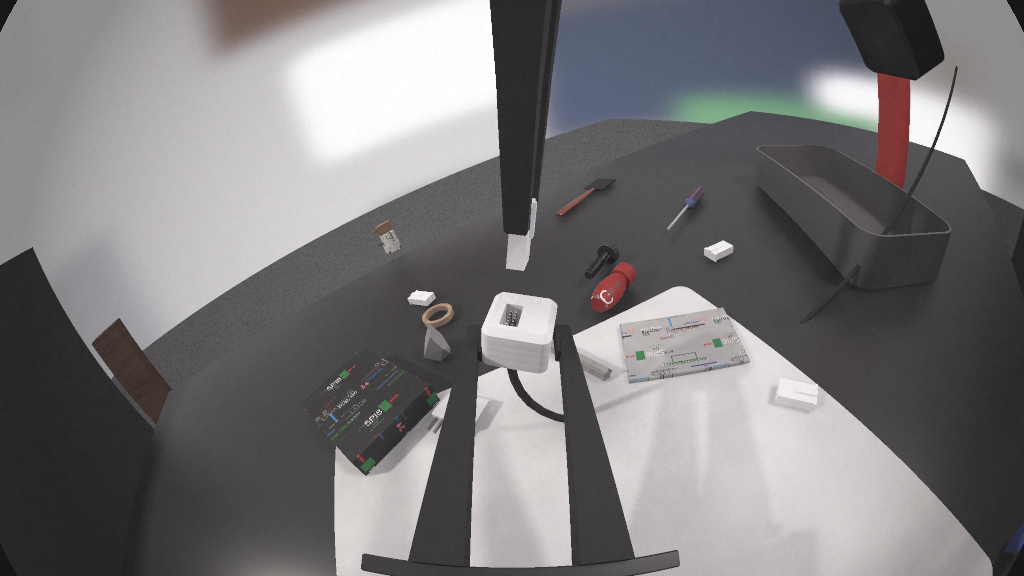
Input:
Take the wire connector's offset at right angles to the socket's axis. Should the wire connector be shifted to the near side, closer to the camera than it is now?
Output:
Yes
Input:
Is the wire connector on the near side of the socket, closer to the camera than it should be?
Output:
No
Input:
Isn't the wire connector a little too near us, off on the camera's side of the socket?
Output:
No
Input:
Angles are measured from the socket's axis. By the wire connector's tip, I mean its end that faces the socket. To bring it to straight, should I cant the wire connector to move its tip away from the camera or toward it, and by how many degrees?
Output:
Tip away from the camera, 10°
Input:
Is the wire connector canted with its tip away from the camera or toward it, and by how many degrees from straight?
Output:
Tip toward the camera, 10°
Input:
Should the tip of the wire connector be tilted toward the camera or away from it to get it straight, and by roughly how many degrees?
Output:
Away from the camera, 10°
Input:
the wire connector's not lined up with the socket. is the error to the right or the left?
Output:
to the right
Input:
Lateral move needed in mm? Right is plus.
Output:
-1.2 mm
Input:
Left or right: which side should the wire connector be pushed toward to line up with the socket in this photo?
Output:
left
